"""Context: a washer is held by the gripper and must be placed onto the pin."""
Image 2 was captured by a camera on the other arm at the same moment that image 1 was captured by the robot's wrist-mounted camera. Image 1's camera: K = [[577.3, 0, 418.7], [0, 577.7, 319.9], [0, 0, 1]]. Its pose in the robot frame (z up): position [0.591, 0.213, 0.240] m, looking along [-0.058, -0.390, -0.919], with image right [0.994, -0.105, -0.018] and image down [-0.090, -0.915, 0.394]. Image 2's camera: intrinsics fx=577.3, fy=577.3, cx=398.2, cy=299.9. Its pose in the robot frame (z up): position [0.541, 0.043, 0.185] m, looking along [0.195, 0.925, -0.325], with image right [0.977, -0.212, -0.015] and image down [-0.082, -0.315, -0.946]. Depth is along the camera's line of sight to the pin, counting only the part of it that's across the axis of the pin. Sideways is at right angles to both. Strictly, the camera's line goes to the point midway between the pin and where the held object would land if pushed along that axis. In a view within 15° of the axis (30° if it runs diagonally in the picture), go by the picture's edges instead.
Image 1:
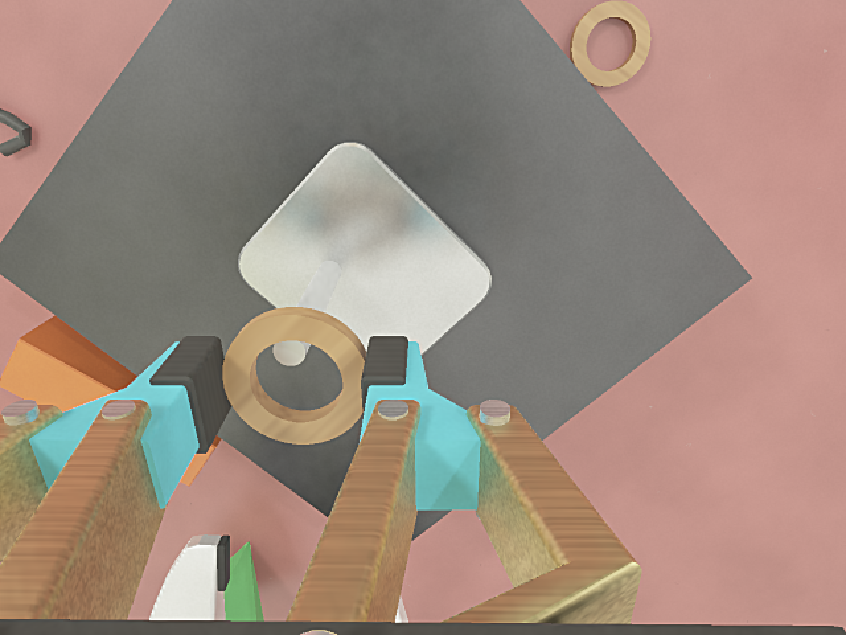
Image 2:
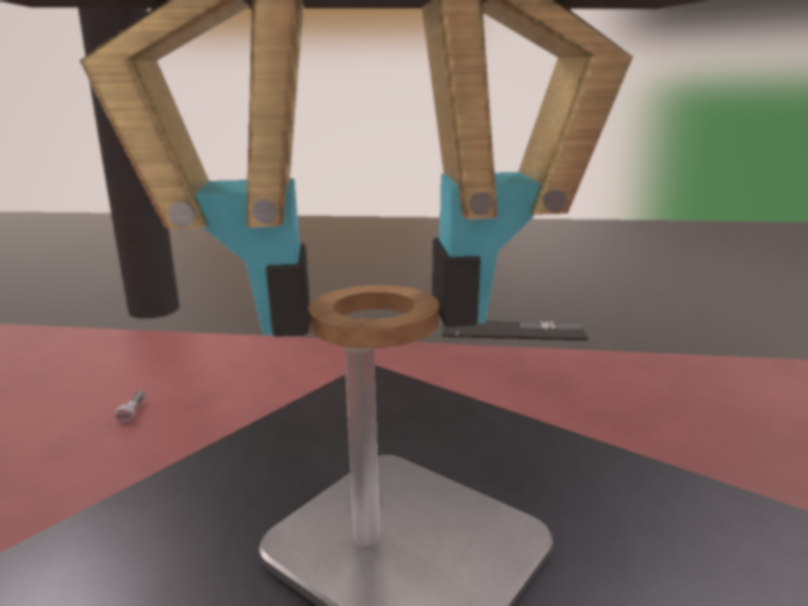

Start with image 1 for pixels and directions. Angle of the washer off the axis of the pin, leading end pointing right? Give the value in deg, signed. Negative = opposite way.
+0.1
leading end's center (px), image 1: (301, 372)
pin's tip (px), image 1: (289, 351)
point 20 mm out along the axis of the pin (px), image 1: (263, 401)
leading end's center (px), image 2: (374, 323)
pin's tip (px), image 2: (359, 346)
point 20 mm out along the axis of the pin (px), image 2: (355, 261)
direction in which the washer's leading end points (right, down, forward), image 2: [0.02, 0.95, 0.33]
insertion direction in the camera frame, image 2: [0.01, 0.95, 0.32]
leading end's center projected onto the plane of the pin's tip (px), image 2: (375, 348)
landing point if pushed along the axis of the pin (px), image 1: (307, 358)
